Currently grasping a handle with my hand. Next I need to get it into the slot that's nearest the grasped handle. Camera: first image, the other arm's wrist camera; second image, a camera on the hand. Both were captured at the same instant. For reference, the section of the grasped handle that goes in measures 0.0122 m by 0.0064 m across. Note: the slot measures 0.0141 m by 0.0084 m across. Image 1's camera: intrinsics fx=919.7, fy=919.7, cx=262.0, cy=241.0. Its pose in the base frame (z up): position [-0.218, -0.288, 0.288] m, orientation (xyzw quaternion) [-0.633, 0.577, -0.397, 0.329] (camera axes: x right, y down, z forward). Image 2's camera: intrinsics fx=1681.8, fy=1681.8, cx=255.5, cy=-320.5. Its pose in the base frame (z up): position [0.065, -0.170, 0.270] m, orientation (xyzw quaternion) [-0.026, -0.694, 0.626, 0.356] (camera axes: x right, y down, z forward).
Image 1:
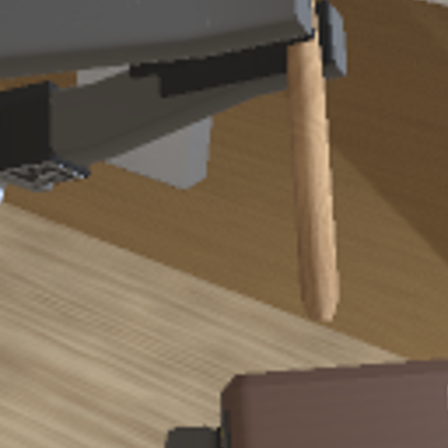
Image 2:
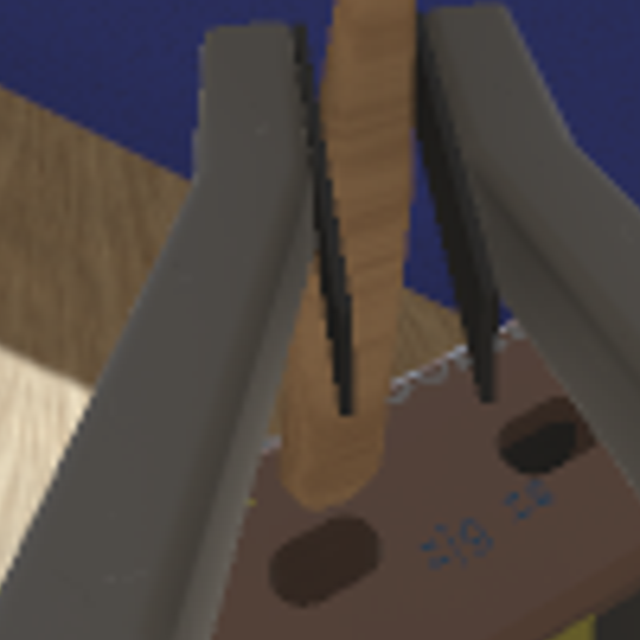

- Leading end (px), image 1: (320,320)
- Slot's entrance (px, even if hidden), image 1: (326,385)
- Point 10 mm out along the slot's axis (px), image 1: (321,329)
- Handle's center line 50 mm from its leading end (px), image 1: (302,50)
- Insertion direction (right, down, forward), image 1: [0.08, 0.97, -0.21]
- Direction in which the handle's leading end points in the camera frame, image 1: [0.06, 0.99, -0.09]
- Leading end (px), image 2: (327,490)
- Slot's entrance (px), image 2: (325,560)
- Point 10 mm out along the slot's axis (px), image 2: (322,503)
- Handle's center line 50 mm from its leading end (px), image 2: (362,133)
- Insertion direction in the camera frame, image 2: [0.05, 0.88, 0.47]
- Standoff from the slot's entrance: 11.6 mm
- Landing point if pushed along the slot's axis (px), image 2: (330,556)
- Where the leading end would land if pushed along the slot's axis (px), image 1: (326,384)
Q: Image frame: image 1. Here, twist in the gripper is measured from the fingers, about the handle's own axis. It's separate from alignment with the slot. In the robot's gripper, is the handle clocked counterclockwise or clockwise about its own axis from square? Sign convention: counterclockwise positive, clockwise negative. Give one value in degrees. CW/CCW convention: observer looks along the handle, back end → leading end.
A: 21.1
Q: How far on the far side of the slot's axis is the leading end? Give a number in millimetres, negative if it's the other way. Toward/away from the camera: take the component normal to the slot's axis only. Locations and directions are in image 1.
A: -0.8
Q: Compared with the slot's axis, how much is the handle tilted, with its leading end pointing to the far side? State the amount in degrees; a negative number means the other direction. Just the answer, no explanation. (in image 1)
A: 7.0
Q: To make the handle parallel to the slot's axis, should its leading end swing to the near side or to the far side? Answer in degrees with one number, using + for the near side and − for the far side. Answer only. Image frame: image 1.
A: 7.0
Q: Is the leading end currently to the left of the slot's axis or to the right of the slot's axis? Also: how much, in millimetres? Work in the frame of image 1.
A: Right, 0.1 mm
